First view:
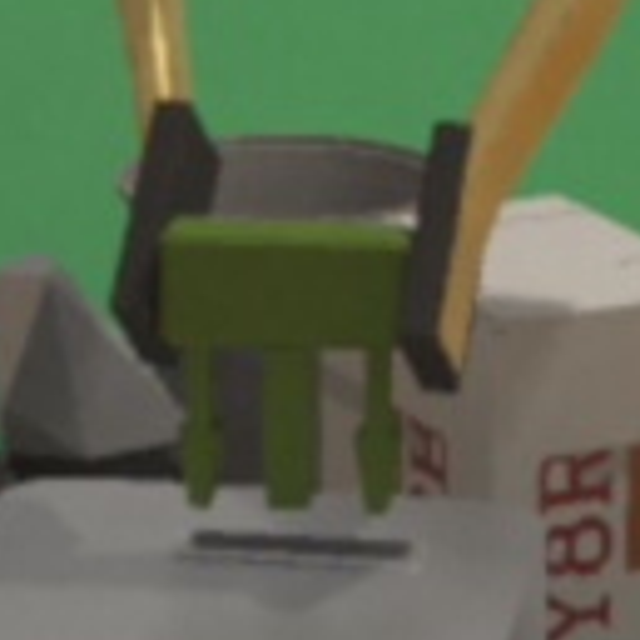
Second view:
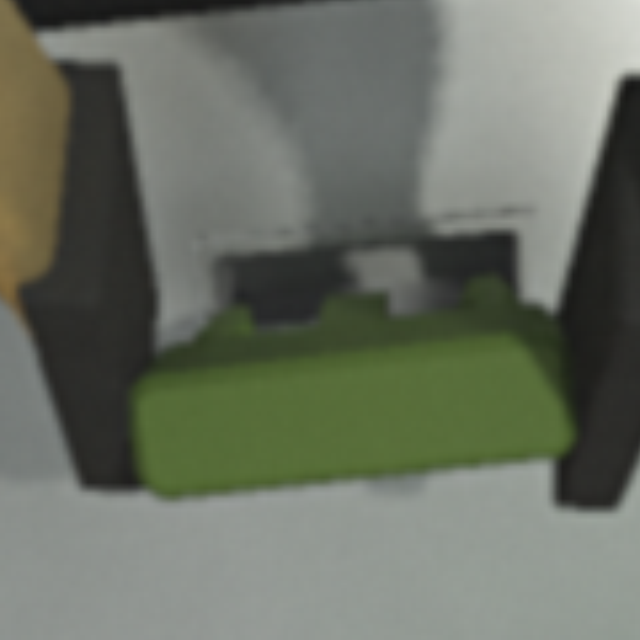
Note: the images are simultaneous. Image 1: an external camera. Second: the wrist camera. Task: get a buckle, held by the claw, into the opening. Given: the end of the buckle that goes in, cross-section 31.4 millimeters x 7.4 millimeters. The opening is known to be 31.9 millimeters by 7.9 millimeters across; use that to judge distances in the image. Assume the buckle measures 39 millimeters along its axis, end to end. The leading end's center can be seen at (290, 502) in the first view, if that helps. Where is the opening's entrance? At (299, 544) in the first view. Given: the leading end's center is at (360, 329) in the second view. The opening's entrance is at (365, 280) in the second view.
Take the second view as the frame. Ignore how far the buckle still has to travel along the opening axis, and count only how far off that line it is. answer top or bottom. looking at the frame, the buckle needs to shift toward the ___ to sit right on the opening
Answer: top

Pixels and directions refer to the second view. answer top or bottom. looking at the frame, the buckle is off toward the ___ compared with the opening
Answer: bottom

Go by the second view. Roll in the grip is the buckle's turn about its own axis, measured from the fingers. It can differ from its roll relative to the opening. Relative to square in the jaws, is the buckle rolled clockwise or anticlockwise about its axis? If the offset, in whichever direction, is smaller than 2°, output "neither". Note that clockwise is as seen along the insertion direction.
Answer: Anticlockwise

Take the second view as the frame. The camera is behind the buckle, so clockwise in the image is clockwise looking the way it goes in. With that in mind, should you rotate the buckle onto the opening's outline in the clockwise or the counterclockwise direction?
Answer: Rotate it in the clockwise direction.

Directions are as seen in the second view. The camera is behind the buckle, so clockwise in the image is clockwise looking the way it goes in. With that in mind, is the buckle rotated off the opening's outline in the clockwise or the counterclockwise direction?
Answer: It's rotated off in the counterclockwise direction.
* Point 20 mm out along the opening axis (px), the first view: (299, 406)
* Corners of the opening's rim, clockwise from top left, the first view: (194, 529), (414, 541), (406, 560), (183, 547)
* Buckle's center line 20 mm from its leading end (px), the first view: (288, 363)
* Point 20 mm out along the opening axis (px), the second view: (363, 314)
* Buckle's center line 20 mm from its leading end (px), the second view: (355, 370)
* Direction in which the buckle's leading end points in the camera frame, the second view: [0.09, -0.41, 0.91]
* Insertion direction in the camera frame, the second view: [0.08, -0.41, 0.91]
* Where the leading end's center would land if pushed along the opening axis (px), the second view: (361, 316)
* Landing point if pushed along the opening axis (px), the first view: (290, 553)

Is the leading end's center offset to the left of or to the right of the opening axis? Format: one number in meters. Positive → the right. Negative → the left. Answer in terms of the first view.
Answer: -0.0013

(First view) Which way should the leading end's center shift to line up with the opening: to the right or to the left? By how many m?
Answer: 0.0013 m right
